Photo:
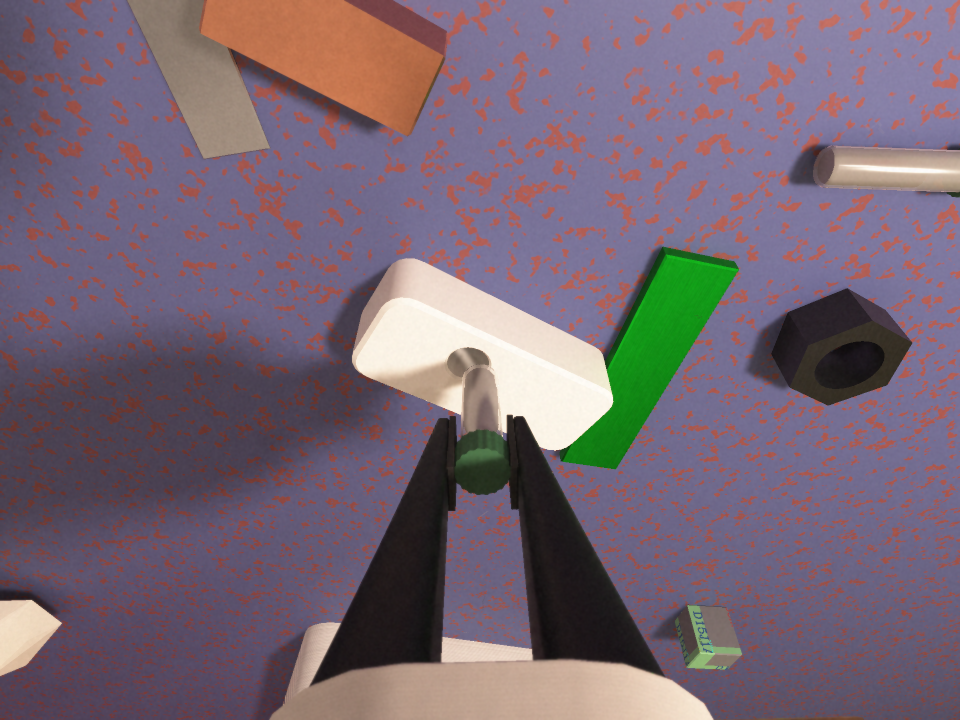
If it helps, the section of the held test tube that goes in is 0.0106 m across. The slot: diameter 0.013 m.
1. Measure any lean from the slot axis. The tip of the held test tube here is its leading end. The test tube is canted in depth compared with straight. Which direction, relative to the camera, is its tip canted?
Away from the camera
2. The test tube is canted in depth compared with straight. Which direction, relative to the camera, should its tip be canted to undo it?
Toward the camera
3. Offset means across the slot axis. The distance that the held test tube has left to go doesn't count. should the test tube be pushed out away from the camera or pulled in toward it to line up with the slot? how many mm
pushed out away from the camera, 1.9 mm
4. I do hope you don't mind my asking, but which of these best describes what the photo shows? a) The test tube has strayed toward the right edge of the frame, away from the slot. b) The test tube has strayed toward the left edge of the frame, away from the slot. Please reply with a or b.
a
